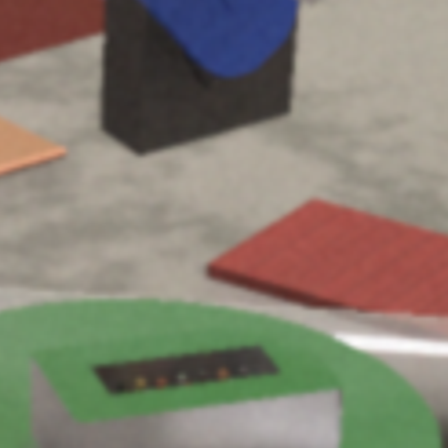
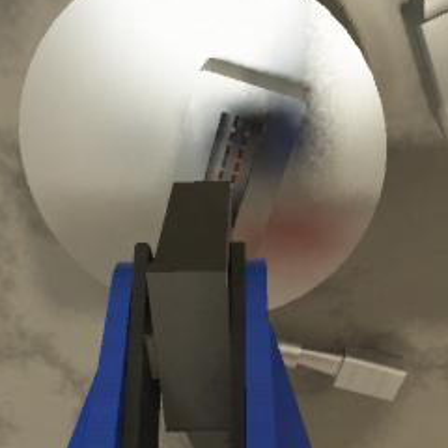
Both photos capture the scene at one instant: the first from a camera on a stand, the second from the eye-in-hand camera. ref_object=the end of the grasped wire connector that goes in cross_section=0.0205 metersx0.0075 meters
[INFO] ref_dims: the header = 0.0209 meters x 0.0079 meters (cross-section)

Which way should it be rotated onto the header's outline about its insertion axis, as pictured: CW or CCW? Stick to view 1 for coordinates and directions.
CW
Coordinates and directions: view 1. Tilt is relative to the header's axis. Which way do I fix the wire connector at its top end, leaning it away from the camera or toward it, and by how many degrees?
Away from the camera, 4°
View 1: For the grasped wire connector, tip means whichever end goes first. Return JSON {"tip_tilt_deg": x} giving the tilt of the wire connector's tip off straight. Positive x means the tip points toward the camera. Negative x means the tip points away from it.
{"tip_tilt_deg": -4}
